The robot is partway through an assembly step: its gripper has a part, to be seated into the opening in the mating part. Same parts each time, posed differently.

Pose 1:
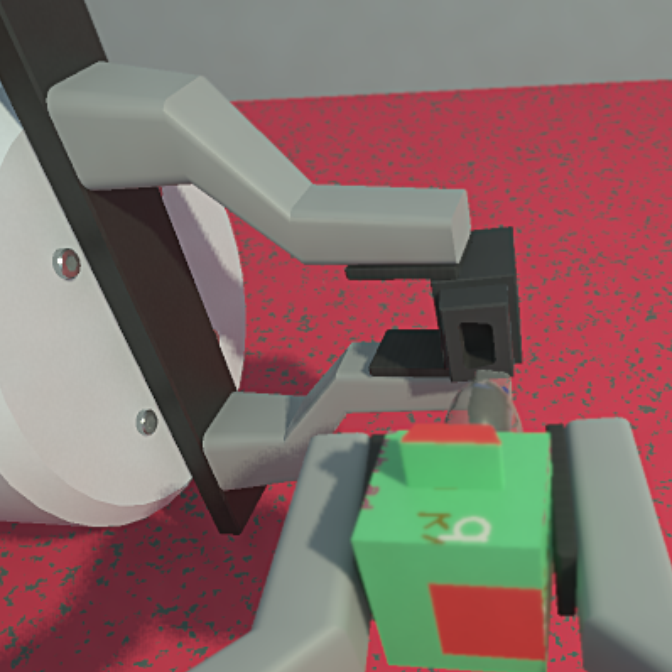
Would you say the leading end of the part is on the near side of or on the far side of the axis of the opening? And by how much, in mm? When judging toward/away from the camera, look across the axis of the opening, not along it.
4.5 mm to the near side
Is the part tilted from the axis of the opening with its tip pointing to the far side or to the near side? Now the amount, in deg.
1° to the near side
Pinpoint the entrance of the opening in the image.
(477,345)

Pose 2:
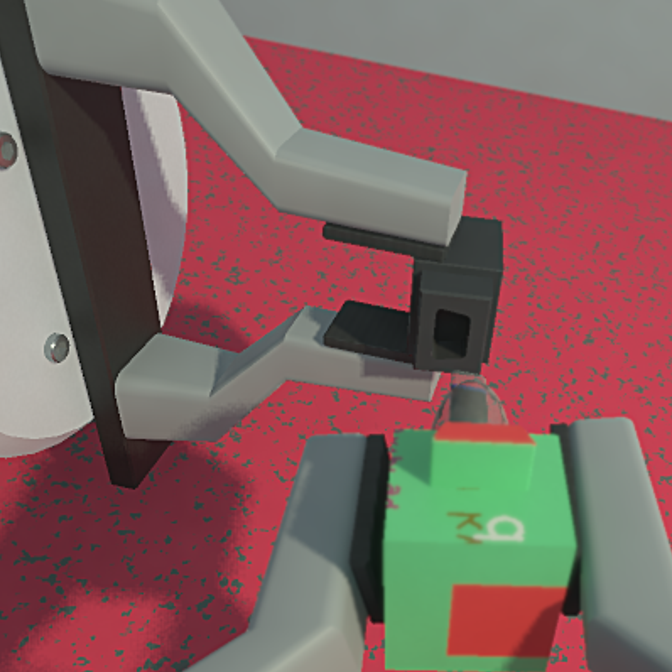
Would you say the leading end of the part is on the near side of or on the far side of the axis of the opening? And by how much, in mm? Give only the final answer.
0.8 mm to the far side
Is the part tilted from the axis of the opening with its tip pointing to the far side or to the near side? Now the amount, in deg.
0°
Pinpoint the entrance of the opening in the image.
(451,336)

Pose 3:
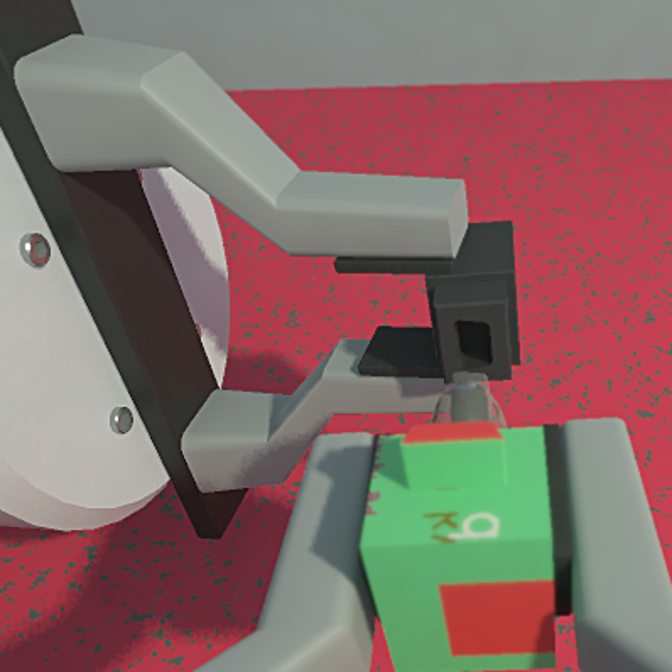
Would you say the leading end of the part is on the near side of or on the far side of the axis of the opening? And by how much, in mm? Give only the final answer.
0.0 mm
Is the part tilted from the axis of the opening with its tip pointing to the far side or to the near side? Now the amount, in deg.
0°
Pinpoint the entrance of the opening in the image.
(474,345)

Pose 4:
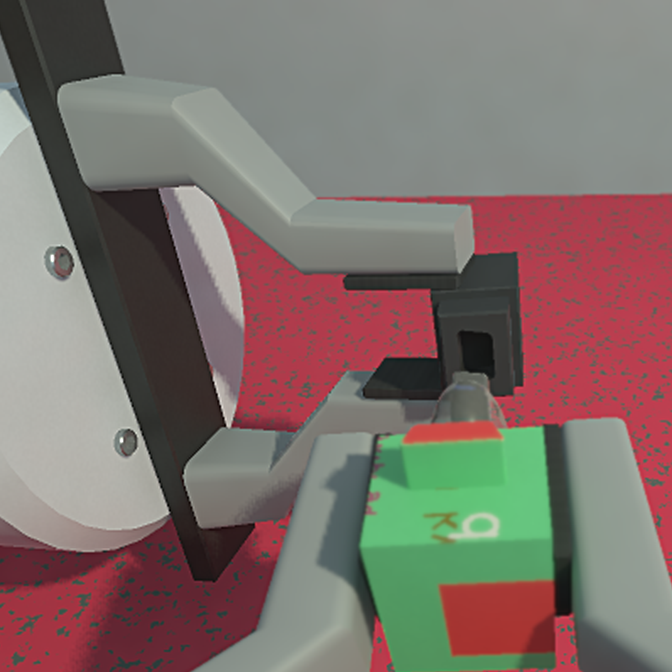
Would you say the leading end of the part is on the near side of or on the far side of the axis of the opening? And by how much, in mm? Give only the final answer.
0.0 mm
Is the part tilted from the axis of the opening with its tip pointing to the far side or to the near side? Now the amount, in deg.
10° to the near side
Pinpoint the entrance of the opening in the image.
(476,357)

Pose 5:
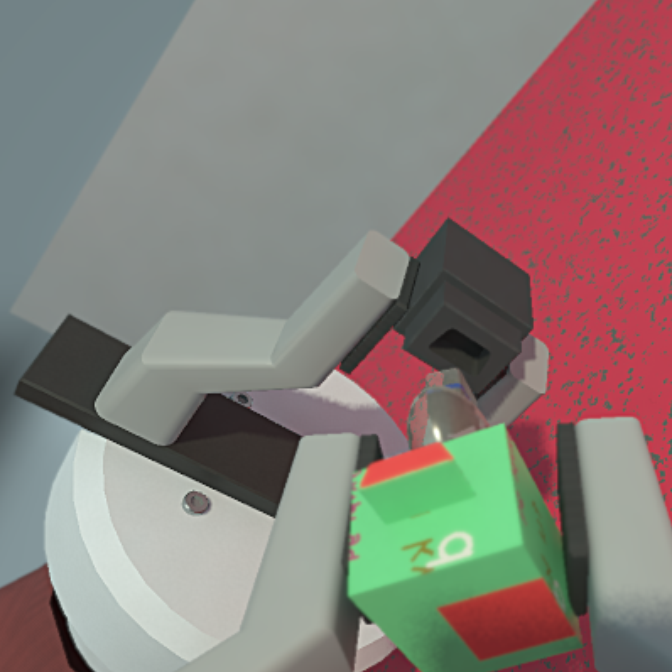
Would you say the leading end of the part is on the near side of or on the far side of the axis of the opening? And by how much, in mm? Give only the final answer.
1.2 mm to the near side
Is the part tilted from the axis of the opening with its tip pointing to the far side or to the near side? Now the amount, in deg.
4° to the near side
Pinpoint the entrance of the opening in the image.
(461,351)

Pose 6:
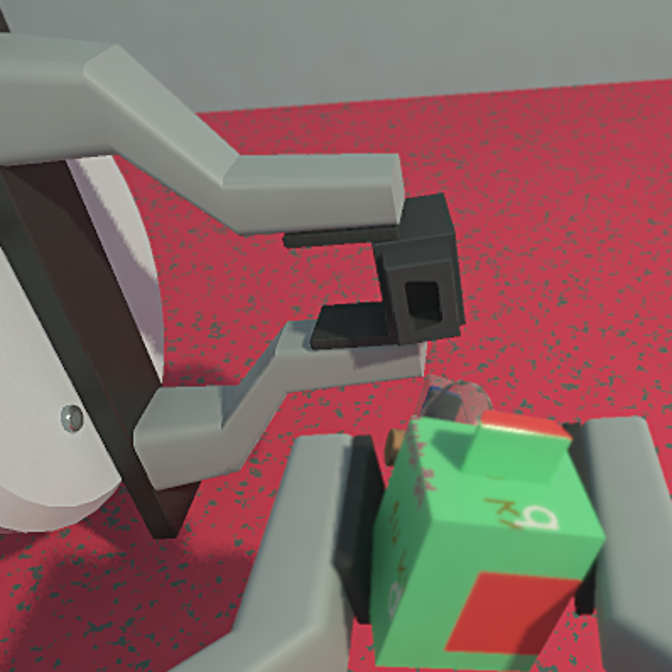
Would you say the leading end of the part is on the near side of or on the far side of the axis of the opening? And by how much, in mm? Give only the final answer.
2.0 mm to the far side
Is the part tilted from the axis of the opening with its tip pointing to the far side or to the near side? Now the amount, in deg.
0°
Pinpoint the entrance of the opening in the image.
(424,304)

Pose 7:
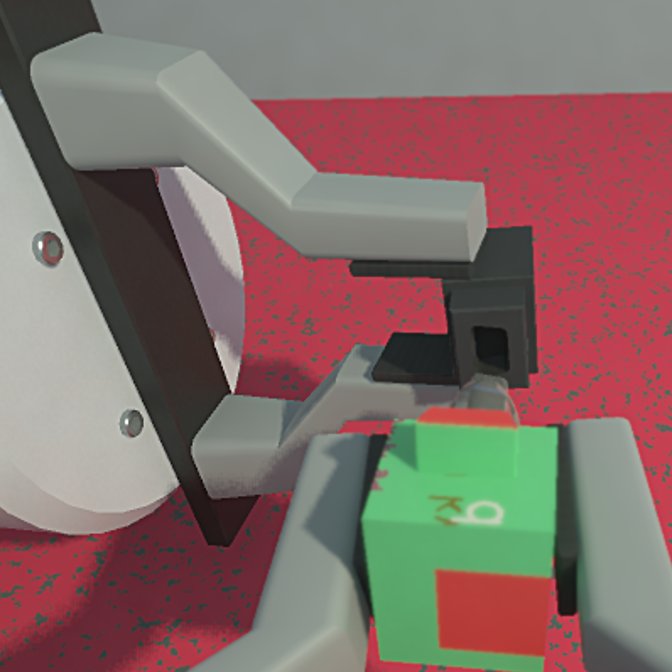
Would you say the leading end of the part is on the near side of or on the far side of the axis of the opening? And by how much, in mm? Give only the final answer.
1.8 mm to the far side
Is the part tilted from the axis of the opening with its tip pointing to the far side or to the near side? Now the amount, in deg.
2° to the far side
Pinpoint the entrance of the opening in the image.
(490,351)

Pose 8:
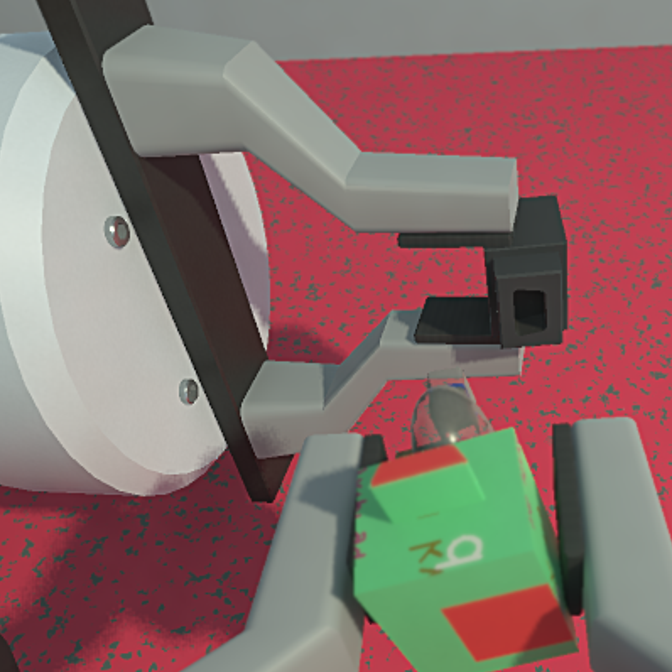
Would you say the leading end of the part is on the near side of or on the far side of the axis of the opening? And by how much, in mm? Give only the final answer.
4.7 mm to the near side
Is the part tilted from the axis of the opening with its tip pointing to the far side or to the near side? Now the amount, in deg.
4° to the near side
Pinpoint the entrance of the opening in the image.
(530,312)
